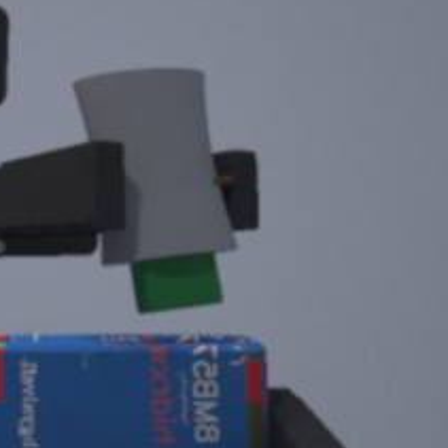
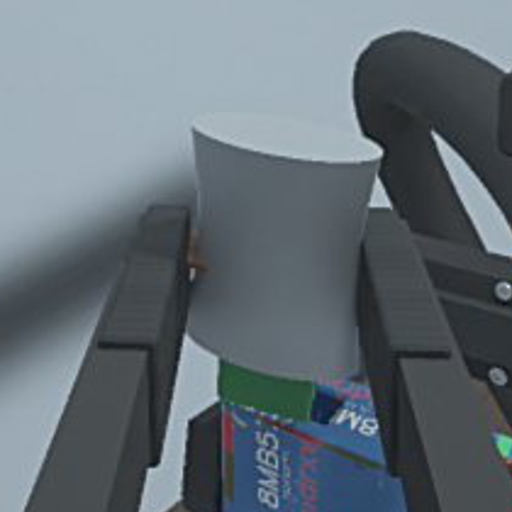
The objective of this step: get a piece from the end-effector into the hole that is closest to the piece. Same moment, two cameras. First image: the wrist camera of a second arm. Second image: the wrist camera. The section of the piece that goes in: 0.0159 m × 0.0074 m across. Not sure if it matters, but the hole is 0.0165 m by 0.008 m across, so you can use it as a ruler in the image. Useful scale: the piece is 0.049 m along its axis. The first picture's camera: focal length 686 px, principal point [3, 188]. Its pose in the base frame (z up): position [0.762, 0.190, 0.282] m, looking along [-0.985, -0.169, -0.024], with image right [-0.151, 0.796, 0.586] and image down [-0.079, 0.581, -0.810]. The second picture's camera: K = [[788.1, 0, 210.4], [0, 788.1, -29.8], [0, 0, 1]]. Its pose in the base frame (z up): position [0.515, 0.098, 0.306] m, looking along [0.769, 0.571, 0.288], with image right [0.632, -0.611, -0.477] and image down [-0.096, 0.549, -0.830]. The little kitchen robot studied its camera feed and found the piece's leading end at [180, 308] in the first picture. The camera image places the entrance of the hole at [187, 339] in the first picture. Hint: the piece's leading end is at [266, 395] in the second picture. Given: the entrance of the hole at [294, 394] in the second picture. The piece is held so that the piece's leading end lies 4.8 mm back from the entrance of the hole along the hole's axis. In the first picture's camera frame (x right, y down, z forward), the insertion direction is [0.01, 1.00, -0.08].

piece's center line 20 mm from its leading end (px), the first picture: [163, 211]
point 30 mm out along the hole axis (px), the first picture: [183, 180]
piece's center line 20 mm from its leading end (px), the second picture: [273, 296]
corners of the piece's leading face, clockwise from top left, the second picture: [230, 369], [313, 392], [305, 423], [218, 398]
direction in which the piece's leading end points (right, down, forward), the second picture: [-0.04, 0.96, 0.26]
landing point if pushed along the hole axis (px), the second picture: [266, 421]
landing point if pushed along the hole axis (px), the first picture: [181, 333]

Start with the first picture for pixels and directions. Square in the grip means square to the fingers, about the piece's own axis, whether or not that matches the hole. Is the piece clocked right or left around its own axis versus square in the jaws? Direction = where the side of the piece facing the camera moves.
left

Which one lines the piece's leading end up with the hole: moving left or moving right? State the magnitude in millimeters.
1 mm right

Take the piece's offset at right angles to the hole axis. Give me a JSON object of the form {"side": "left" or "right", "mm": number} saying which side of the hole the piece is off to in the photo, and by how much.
{"side": "left", "mm": 1}

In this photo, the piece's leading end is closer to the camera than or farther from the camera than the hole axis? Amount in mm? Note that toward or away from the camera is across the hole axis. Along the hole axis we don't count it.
9 mm farther

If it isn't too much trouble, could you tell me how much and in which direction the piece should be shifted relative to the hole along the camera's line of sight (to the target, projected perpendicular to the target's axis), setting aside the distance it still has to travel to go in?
9 mm toward the camera

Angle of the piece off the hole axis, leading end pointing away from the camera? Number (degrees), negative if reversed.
-4

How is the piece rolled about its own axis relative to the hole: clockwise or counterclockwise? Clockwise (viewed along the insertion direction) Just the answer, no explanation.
counterclockwise

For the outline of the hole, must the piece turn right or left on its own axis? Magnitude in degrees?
16 degrees left

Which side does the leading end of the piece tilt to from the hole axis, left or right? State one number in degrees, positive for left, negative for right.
-8

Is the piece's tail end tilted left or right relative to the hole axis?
left
